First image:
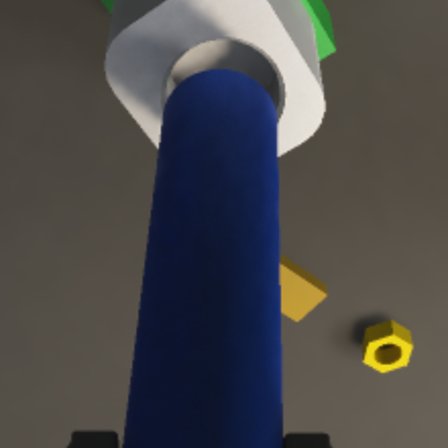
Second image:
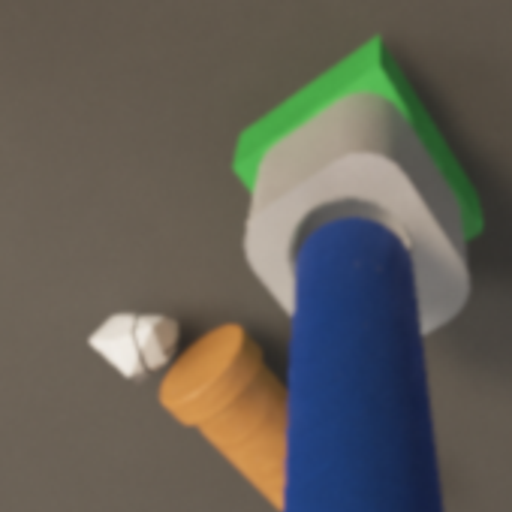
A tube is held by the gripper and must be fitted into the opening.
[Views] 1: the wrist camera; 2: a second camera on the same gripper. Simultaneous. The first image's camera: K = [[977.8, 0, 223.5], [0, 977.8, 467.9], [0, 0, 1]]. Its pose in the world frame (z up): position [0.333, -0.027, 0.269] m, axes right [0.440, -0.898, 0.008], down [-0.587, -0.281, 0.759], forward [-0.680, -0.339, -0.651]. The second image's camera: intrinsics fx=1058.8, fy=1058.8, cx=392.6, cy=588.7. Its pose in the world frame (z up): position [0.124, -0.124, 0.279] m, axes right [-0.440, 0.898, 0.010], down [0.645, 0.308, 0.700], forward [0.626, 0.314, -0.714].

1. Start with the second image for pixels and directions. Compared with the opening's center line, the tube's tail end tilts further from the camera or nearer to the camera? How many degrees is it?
Nearer, 1°

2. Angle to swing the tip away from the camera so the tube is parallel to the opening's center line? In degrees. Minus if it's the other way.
-1

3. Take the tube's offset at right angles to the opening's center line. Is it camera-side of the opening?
Yes.

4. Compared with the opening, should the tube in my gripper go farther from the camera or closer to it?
It should go farther from the camera.

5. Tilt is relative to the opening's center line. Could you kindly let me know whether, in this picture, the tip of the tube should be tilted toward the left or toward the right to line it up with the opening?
The tip should be tilted toward the right.
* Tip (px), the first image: (219, 123)
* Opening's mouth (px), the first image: (223, 98)
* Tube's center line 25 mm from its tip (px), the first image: (216, 188)
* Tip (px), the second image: (354, 274)
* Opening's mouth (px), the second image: (352, 258)
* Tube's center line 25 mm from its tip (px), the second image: (357, 333)
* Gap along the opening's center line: 9.4 mm
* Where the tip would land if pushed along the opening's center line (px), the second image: (355, 254)
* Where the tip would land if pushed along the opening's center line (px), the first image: (219, 102)
